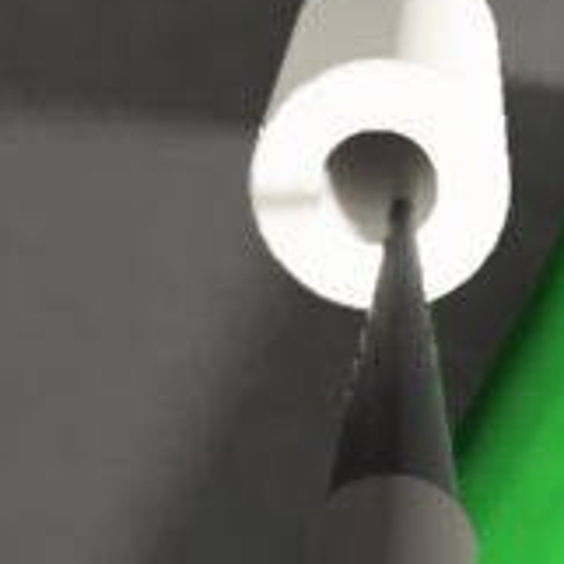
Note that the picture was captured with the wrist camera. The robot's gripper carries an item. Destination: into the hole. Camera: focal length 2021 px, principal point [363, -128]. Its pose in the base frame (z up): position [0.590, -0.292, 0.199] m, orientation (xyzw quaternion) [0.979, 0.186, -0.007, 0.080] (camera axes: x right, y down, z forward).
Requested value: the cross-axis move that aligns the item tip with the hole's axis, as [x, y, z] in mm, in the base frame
[-2.2, 0.4, 0.0]

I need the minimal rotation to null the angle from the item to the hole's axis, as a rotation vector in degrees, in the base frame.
[-10, -4, 0]

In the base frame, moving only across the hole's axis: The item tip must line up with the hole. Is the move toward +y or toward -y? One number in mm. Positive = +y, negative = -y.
0

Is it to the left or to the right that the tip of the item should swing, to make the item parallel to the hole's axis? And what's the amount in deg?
right, 1 degree

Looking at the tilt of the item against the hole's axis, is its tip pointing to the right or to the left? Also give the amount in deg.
left, 1 degree

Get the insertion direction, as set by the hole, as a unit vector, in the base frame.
[0.00, 0.00, -1.00]

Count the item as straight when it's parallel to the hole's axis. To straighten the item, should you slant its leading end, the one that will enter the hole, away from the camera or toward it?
away

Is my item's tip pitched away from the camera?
No.

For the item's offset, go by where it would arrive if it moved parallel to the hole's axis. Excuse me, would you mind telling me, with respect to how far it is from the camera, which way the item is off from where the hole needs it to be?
Too far from the camera

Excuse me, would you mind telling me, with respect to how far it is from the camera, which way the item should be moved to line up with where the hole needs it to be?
Nearer the camera

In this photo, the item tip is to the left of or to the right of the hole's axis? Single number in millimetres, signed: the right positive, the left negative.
2
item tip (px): [402, 206]
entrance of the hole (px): [378, 186]
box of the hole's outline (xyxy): [317, 127, 439, 245]
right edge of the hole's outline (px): [439, 193]
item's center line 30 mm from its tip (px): [394, 434]
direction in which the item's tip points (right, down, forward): [0.04, -0.33, 0.94]
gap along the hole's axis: 1 mm
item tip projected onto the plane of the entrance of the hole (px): [403, 201]
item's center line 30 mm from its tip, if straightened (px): [391, 356]
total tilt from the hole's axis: 10 degrees
